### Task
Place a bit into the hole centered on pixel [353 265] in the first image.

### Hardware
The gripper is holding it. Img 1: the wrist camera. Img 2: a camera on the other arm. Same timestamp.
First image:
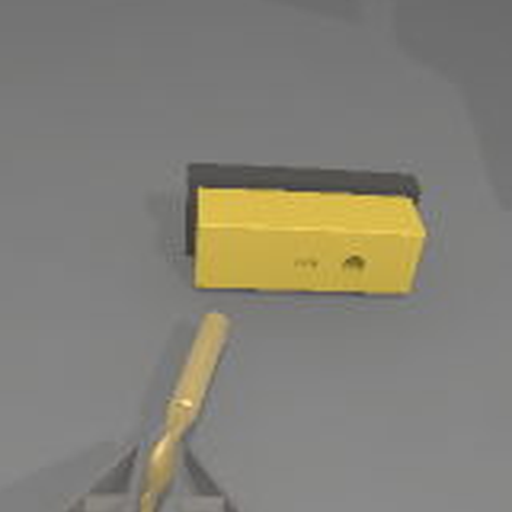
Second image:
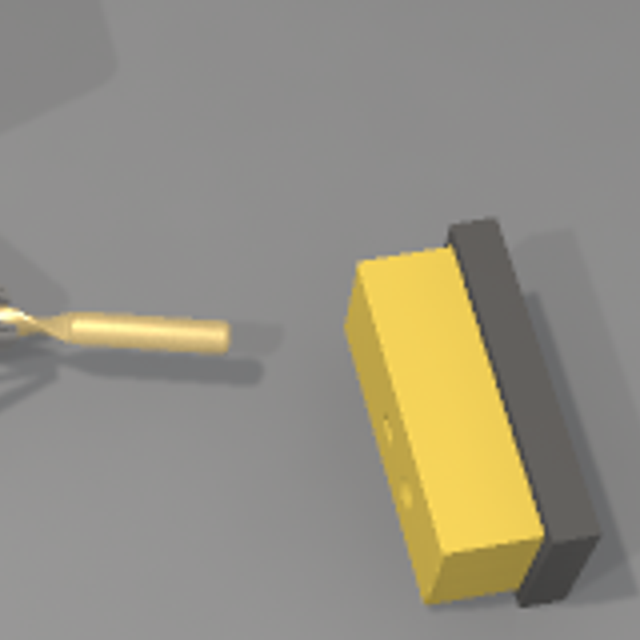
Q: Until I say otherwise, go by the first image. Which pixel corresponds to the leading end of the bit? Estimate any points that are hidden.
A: (217, 320)

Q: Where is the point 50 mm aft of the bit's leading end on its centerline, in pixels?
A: (158, 476)

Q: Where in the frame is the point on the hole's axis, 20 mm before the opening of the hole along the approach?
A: (366, 311)

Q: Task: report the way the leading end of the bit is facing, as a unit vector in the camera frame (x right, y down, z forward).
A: [0.26, -0.60, 0.75]

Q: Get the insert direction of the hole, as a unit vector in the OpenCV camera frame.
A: [0.00, -0.64, 0.77]

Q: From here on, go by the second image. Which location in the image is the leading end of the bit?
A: (229, 338)

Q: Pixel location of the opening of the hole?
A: (406, 493)

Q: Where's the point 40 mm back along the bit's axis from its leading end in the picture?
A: (28, 324)

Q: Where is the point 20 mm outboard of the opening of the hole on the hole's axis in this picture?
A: (304, 511)

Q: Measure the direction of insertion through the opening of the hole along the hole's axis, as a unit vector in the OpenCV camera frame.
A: [0.98, -0.18, 0.07]

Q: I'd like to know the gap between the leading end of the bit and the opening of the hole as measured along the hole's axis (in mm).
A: 26.0 mm

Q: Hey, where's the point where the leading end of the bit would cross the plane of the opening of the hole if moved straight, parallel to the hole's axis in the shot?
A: (356, 316)

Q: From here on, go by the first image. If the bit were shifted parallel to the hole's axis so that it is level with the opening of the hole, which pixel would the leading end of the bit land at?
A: (214, 257)

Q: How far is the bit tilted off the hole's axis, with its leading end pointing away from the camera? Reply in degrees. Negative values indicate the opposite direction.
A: +4

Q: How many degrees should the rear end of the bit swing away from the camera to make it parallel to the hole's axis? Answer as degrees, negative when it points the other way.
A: +4

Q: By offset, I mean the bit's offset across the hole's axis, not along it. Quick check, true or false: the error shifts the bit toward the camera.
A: True

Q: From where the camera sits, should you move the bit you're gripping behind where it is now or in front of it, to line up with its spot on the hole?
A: Behind

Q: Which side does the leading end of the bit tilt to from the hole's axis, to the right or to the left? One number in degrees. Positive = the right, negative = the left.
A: +15

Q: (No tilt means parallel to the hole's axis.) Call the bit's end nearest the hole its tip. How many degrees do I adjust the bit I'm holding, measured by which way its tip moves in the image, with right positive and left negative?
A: -15°

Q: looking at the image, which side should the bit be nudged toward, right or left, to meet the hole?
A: right

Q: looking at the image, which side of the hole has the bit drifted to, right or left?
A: left
